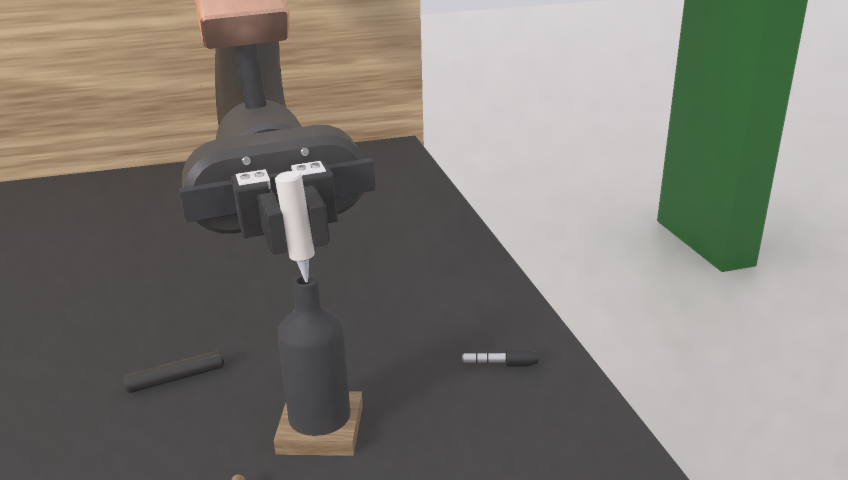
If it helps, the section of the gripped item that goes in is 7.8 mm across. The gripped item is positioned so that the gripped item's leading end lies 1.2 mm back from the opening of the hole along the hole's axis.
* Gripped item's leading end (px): (306, 281)
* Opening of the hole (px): (305, 280)
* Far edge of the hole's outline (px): (304, 276)
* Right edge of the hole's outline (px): (313, 279)
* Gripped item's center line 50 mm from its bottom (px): (292, 198)
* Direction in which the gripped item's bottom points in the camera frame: [0.09, 0.90, 0.44]
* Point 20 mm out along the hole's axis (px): (301, 248)
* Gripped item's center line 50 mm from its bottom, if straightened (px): (297, 198)
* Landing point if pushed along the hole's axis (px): (306, 283)
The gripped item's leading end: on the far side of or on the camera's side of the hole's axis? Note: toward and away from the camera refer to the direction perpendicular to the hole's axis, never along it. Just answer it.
Camera's side
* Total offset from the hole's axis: 3.8 mm
